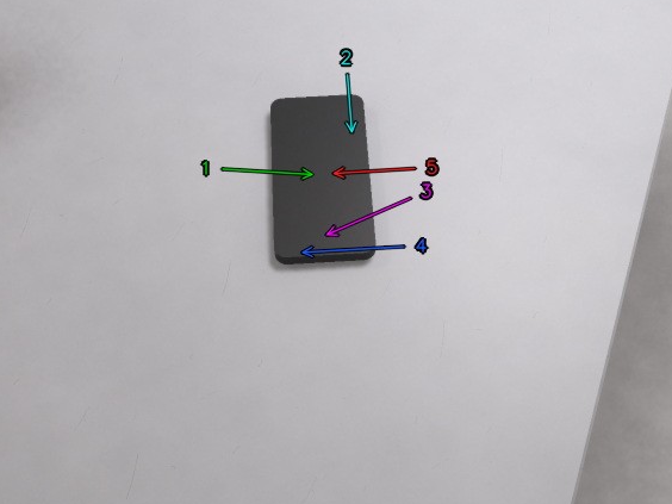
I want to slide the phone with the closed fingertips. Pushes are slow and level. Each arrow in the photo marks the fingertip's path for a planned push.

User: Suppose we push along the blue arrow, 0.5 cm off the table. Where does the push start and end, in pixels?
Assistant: From (403, 246) to (302, 252)

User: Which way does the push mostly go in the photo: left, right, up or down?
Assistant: left

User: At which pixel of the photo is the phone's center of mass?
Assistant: (321, 175)

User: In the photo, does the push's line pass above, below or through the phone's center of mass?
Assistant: Below it

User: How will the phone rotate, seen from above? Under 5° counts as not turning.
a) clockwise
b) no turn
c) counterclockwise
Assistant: a
